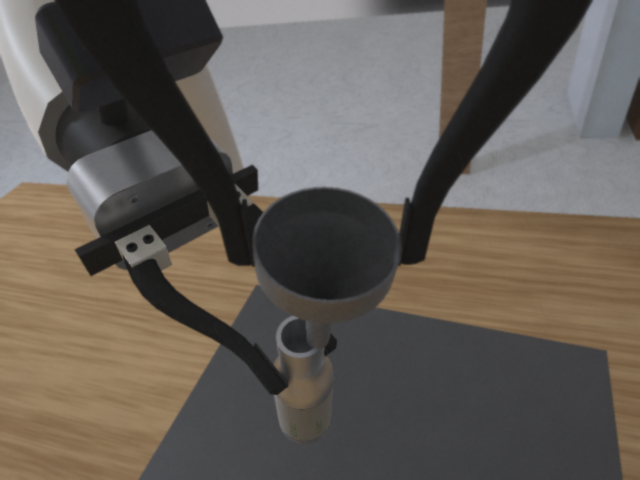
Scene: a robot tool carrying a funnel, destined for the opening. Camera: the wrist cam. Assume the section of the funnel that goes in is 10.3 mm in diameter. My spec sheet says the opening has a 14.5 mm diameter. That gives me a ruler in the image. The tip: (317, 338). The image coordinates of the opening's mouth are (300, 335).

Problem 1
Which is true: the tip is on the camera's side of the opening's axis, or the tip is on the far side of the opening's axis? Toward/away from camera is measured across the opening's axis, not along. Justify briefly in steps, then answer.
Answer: Tip at (317, 338), opening at (300, 335)
Gap along the axis ≈ 0.4 mm
Pushed straight in, it lands at (317, 338)
Its miss has a component of 4.1 px towards the camera
Scale that way ≈ 2.42 px/mm
Offset = 4.1 / 2.42 = 1.7 mm
Final answer: camera's side
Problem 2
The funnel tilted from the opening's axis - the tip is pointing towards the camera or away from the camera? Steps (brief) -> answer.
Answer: Tip at (317, 338)
50 mm back along its center line: (325, 256)
If it were straight, that would be at (318, 249)
The difference has a component of 7.0 px towards the camera
At about 2.73 px/mm, that's 7.0 / 2.73 = 2.6 mm
Its tail end leans asin(2.6 / 50) = 3° that way, so its tip points away from the camera
Final answer: away
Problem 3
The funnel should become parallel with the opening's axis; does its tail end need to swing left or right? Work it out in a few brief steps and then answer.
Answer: Tip at (317, 338)
50 mm back along its center line: (325, 256)
If it were straight, that would be at (318, 249)
The difference has a component of 7.1 px right
At about 3.57 px/mm, that's 7.1 / 3.57 = 2.0 mm
Its tail end leans asin(2.0 / 50) = 2° that way, so its tip points left
Final answer: left
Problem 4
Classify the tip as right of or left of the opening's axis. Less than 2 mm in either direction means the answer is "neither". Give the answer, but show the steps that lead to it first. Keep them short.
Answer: Tip at (317, 338), opening at (300, 335)
Gap along the axis ≈ 0.4 mm
Pushed straight in, it lands at (317, 338)
Its miss has a component of 17.4 px right
Scale that way ≈ 2.71 px/mm
Offset = 17.4 / 2.71 = 6.4 mm
Final answer: right
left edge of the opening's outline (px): (280, 336)
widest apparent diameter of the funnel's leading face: 22 px
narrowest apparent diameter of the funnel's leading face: 20 px
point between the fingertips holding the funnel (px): (326, 261)
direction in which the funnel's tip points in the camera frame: [-0.05, 0.63, 0.77]
